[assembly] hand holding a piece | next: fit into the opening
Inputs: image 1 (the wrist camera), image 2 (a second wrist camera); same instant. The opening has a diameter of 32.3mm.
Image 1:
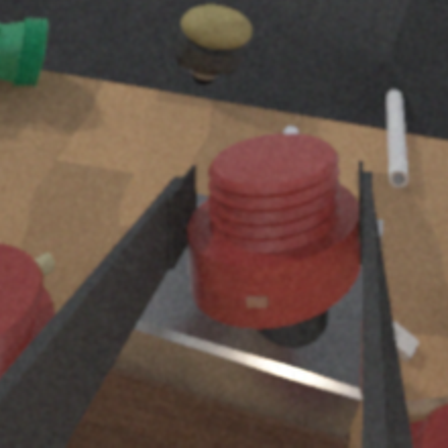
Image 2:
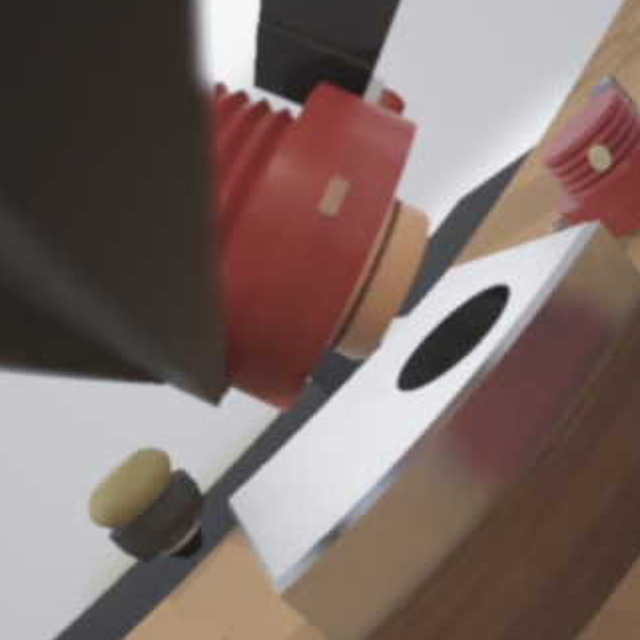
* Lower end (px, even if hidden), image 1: [278, 290]
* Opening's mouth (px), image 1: [288, 305]
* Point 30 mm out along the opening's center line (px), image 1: [312, 240]
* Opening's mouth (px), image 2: [452, 336]
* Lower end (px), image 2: [396, 288]
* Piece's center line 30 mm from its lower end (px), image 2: [249, 221]
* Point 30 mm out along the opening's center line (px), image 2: [357, 234]
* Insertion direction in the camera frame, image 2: [0.69, 0.72, -0.09]
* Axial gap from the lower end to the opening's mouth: 19 mm
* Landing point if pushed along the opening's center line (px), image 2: [462, 359]
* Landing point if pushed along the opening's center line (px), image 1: [263, 333]
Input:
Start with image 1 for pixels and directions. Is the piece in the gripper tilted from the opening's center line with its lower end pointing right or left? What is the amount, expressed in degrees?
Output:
Right, 21°
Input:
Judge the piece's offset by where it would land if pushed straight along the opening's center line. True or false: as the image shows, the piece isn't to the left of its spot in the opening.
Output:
False
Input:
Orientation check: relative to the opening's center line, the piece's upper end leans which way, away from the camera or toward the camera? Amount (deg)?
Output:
Away, 8°
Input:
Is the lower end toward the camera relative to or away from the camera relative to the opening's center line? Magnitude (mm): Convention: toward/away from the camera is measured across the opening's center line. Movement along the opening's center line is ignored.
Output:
Toward, 14 mm
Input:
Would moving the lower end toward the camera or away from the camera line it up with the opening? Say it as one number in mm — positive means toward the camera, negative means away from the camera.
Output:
-14
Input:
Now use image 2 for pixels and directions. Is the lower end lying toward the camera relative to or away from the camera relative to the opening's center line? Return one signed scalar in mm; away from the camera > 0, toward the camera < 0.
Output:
-15
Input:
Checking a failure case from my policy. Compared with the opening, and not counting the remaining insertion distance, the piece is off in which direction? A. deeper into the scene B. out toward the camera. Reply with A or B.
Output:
B
